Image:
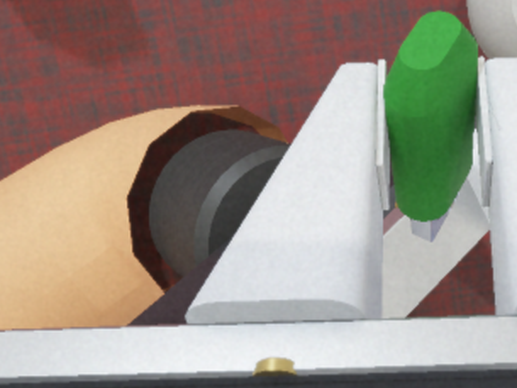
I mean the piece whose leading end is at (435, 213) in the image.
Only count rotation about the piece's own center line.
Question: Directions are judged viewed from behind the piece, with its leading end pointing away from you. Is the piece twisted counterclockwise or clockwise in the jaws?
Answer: Clockwise
